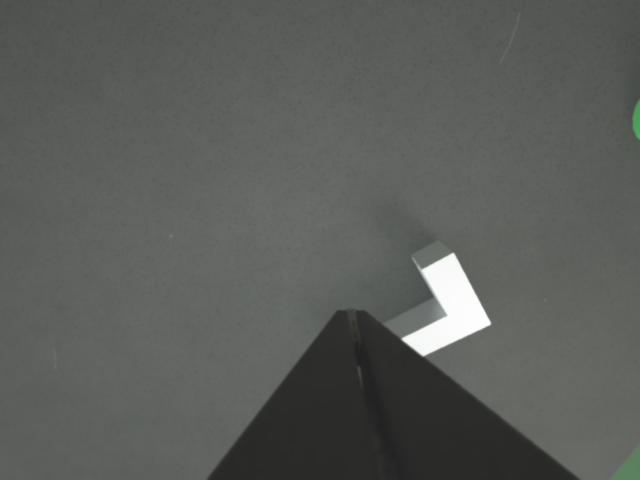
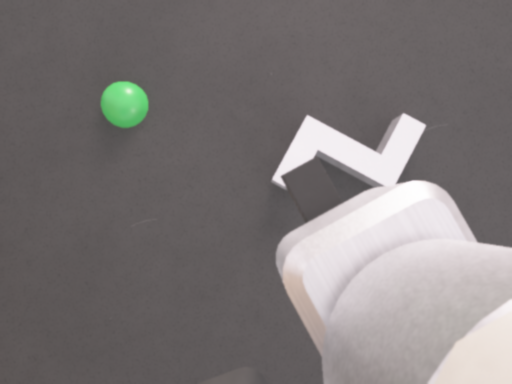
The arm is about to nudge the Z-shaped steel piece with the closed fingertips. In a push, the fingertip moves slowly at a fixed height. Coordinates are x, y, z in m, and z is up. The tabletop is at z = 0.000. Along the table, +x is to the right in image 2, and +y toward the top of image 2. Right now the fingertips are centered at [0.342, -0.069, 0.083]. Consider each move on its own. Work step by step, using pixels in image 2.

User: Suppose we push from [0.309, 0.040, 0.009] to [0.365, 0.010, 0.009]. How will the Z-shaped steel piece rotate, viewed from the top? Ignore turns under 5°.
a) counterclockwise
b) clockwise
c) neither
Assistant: Center of mass: [345, 154]
Path: [265, 112] to [336, 150]
The line of the push goes through the center of mass.
That leaves almost no lever to turn it.
Answer: c

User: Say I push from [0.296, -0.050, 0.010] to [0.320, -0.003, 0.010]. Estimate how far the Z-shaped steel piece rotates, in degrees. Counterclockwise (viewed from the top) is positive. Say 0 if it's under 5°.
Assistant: Center of mass: [345, 154]
Path: [249, 228] to [280, 166]
Looking along the push, its line passes 0.041 m left of the center of mass.
Pushing on the left turns it clockwise.
Answer: -12
